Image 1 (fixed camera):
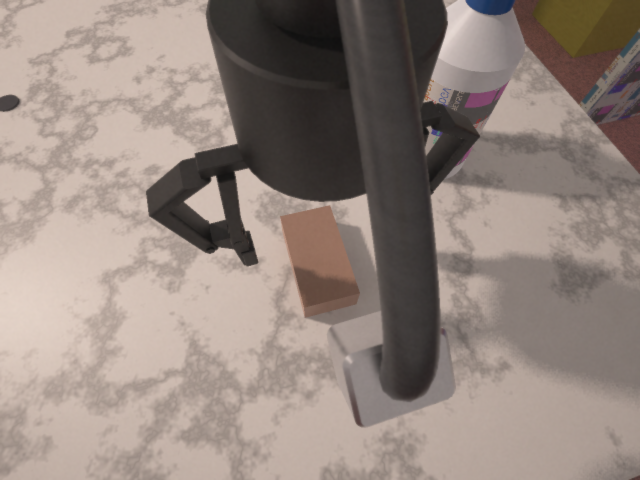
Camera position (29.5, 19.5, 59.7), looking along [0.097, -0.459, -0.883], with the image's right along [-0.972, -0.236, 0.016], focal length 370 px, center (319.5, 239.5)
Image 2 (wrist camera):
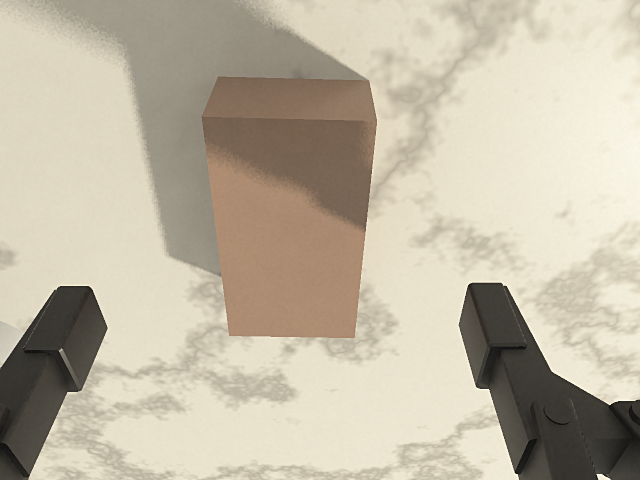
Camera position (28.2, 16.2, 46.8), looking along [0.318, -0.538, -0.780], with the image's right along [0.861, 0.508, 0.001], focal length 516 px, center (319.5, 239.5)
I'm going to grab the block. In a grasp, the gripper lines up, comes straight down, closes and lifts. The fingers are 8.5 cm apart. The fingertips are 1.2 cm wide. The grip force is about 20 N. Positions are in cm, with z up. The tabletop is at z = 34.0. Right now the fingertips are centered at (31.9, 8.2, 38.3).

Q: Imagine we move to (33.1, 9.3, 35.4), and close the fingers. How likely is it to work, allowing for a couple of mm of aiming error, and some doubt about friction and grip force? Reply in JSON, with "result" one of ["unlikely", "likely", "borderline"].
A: {"result": "likely"}

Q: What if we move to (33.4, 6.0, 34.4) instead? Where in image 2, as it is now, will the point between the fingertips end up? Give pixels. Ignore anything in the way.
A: (297, 274)

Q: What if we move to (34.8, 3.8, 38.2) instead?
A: (296, 424)

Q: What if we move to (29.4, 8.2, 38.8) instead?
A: (176, 280)

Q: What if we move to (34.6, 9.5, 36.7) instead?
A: (399, 266)

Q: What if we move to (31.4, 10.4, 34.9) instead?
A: (309, 153)

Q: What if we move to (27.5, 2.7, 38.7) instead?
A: (29, 382)
